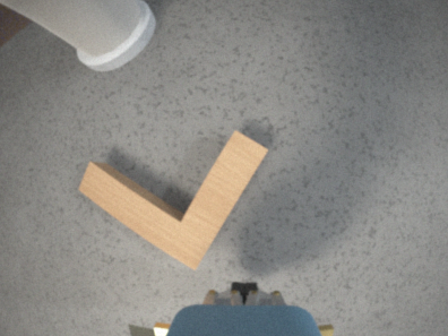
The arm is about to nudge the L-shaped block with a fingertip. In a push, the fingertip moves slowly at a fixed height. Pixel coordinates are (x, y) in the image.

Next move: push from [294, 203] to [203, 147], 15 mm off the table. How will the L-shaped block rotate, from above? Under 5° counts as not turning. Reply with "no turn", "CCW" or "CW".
CCW
